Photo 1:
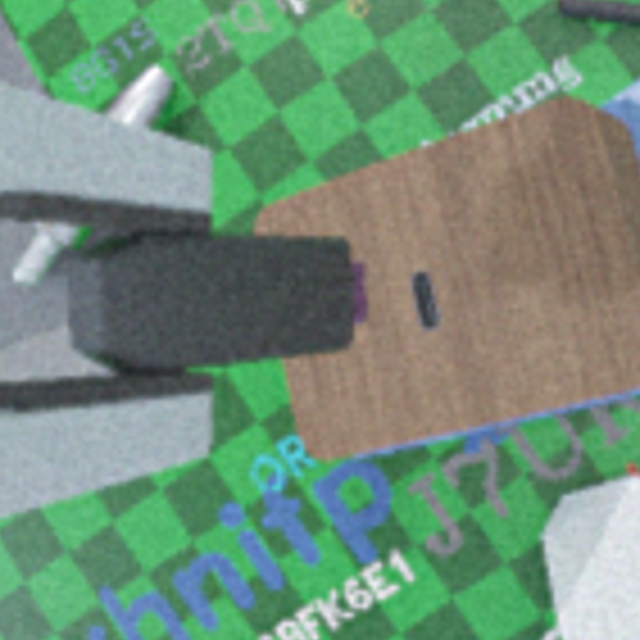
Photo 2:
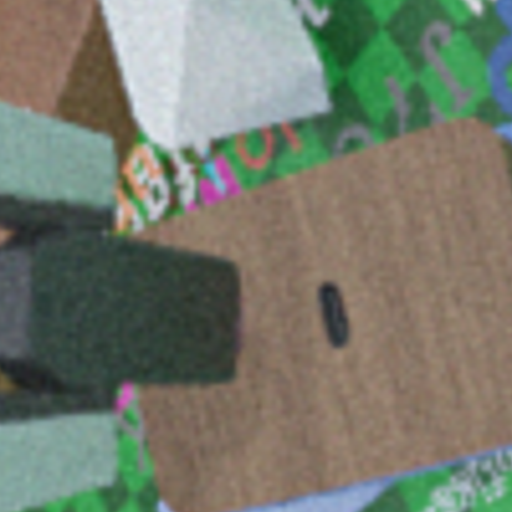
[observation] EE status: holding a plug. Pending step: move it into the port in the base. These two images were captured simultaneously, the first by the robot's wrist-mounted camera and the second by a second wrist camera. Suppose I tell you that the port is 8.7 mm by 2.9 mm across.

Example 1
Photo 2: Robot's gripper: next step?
Swing the plug's tail end 3.3 degrees to the far side, pivoting on its tip. Roll it 14.9 degrees counterclockwise, as seen from its tail end. Move the plug 1.6 mm toward the top of the picture and 2.8 mm to the near side. Then push it straight in.
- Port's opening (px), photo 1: [425, 300]
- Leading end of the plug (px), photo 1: [359, 292]
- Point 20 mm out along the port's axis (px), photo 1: [356, 302]
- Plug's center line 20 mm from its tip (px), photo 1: [262, 297]
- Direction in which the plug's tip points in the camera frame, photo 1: [0.52, -0.04, 0.85]
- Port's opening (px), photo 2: [334, 314]
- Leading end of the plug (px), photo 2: [233, 323]
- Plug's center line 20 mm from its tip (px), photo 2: [154, 316]
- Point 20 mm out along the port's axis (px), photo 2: [269, 311]
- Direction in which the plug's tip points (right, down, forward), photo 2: [0.32, 0.04, 0.95]
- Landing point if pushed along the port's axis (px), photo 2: [315, 325]
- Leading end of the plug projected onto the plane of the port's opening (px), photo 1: [441, 291]

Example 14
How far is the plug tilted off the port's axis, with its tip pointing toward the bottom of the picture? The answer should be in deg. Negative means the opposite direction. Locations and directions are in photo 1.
-1.1
